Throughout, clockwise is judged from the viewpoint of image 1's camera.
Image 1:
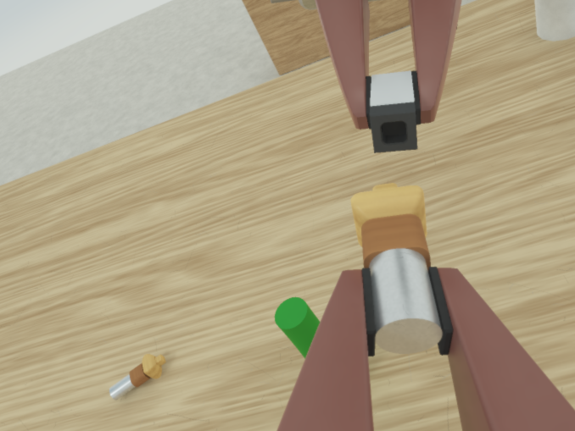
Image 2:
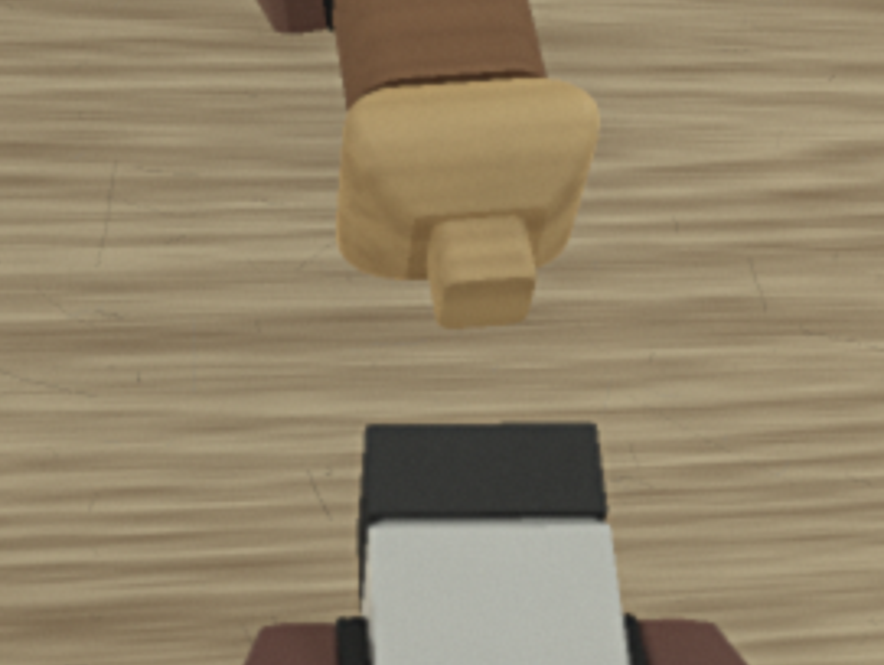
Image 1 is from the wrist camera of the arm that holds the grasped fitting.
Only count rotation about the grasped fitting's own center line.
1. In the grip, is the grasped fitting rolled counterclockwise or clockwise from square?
Counterclockwise
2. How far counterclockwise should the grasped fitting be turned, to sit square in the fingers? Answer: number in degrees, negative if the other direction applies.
-8
